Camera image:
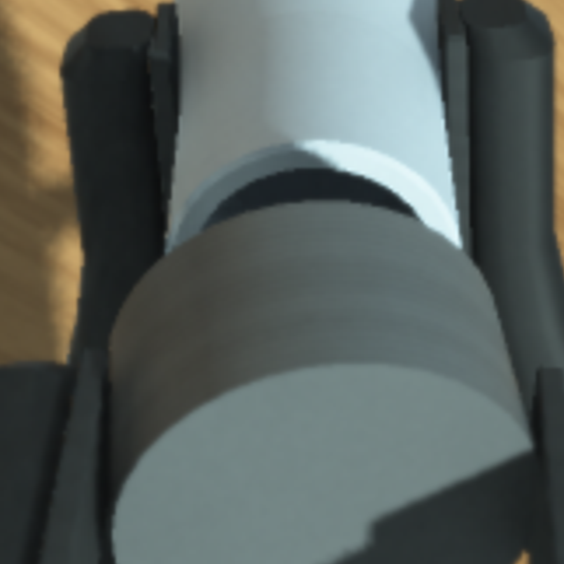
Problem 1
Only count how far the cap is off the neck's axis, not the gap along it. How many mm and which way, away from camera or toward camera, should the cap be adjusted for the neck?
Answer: 2.6 mm away from the camera.
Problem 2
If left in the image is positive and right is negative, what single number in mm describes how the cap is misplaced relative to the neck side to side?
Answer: +0.6 mm
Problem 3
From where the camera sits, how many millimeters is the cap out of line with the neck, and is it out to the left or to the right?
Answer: 0.6 mm, to the left
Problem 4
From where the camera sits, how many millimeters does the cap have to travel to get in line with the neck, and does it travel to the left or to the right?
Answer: 0.6 mm, to the right
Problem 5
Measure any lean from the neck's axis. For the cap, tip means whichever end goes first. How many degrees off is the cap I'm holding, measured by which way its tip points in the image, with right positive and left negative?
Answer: -6°
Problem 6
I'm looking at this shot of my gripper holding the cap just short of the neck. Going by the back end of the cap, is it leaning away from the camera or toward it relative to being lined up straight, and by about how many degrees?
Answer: Away from the camera, 5°
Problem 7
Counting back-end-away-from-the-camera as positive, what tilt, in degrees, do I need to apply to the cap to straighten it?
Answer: -5 degrees
